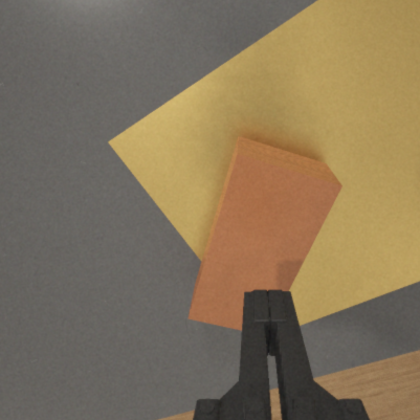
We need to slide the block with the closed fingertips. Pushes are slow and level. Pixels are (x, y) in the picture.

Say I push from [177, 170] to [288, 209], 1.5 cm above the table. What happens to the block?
It slides, and turns clockwise by about 40° (seen from above).

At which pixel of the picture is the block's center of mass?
[253, 245]

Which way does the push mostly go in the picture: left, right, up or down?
right
